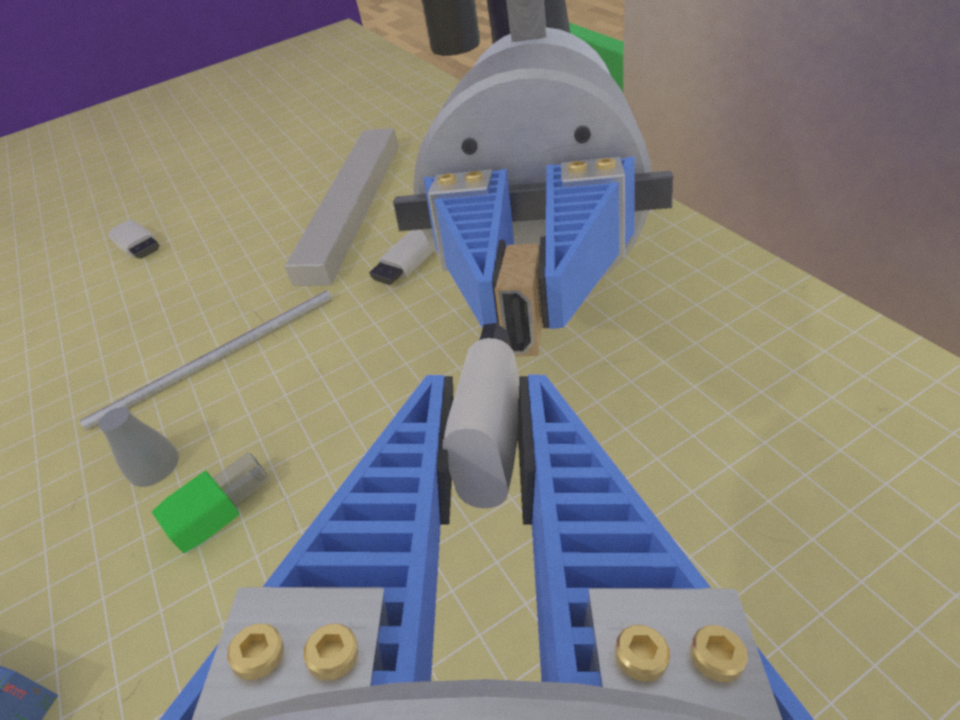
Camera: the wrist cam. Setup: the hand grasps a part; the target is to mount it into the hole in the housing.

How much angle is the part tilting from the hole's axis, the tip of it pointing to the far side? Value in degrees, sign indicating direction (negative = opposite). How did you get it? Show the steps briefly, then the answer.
Tip at [501, 351]
30 mm back along its center line: [480, 447]
If it were straight, that would be at [480, 449]
The difference has a component of 1.7 px to the near side
At about 4.49 px/mm, that's 1.7 / 4.49 = 0.4 mm
Its tail end leans asin(0.4 / 30) = 1° that way, so its tip points to the far side
=> 1

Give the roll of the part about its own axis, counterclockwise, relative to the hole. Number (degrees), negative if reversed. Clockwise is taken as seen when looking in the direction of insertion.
5

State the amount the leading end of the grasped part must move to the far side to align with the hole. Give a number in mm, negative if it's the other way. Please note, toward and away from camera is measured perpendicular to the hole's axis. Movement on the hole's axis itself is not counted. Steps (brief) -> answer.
Tip at [501, 351], hole at [517, 323]
Gap along the axis ≈ 11.5 mm
Pushed straight in, it lands at [507, 323]
Its miss has a component of 2.4 px to the far side
Scale that way ≈ 3.92 px/mm
Offset = 2.4 / 3.92 = 0.6 mm
=> -0.6

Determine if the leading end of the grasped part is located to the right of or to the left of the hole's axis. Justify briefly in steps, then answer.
Tip at [501, 351], hole at [517, 323]
Gap along the axis ≈ 11.5 mm
Pushed straight in, it lands at [507, 323]
Its miss has a component of 9.9 px left
Scale that way ≈ 4.56 px/mm
Offset = 9.9 / 4.56 = 2.2 mm
=> Left

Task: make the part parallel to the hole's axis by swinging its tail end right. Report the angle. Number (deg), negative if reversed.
0
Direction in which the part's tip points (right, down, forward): [0.14, -0.54, 0.83]
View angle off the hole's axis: 31°
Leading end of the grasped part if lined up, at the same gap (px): [512, 351]
